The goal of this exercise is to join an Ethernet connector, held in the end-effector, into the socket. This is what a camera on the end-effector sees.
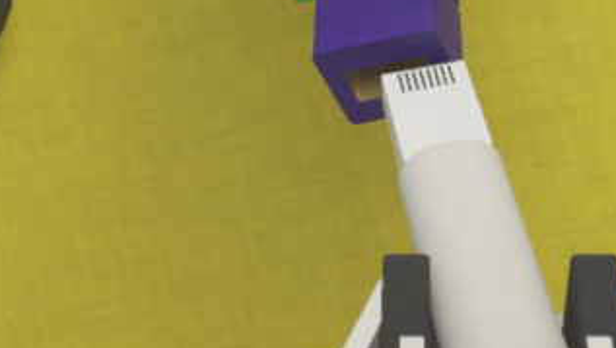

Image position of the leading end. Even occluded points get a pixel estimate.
[422, 83]
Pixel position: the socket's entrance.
[391, 79]
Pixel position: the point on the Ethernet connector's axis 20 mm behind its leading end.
[458, 199]
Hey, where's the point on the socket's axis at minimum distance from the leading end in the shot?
[391, 93]
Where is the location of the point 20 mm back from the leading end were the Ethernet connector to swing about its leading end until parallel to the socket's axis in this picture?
[427, 210]
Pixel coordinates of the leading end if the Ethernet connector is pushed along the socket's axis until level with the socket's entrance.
[422, 69]
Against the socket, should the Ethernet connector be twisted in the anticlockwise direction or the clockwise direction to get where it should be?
anticlockwise
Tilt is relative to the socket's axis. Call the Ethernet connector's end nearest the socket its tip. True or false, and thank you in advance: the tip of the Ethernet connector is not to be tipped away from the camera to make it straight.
True
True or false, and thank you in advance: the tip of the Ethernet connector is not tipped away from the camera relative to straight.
False
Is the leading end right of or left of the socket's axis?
right
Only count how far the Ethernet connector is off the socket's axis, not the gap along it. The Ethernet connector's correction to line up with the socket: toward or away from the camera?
Away
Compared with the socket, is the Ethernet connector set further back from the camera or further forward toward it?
Further forward
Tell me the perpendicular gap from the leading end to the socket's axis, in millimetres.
5.0
